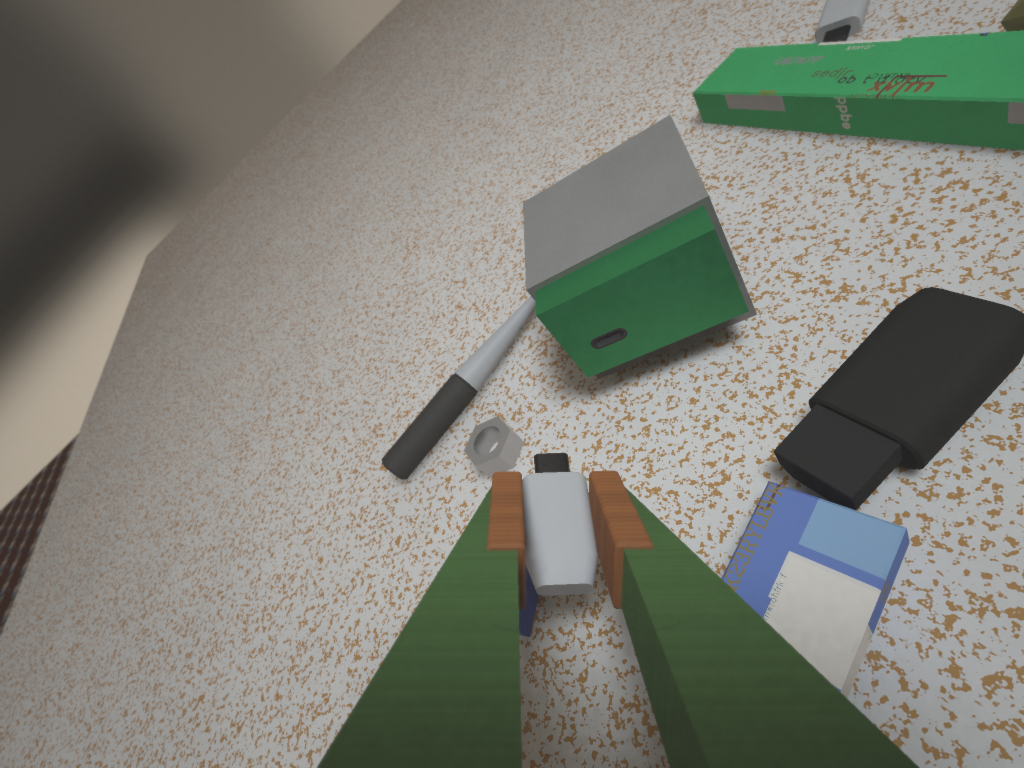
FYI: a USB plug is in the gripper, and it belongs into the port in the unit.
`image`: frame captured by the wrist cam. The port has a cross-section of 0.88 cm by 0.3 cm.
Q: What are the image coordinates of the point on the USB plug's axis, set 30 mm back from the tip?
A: (563,578)
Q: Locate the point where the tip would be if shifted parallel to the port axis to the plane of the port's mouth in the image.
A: (544,359)
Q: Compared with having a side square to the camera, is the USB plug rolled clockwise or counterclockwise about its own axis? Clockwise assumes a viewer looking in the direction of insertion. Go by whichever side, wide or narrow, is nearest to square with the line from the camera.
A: Clockwise
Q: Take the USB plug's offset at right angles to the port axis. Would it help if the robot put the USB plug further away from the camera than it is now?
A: No
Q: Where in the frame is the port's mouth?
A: (608,338)
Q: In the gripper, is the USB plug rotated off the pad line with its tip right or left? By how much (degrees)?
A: Left, 2 deg
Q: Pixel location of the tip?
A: (550,455)
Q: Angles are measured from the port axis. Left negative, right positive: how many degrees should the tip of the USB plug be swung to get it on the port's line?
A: 2°
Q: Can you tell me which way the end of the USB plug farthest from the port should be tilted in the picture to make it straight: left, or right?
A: Left
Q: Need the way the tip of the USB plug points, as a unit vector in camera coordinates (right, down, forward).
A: [-0.04, -0.74, 0.67]
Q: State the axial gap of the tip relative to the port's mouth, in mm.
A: 32.1 mm
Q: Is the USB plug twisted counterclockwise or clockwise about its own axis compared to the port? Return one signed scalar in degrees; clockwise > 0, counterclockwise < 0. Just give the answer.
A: 33
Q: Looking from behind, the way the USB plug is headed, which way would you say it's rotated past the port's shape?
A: Clockwise.
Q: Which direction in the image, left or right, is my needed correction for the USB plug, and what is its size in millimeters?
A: Right, 18.1 mm
